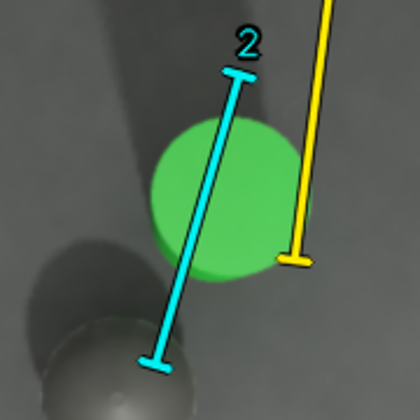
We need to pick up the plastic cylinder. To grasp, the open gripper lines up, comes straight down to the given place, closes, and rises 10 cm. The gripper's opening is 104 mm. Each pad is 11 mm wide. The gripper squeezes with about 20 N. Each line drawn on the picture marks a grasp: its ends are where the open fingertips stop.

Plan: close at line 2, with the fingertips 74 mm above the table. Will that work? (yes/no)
yes
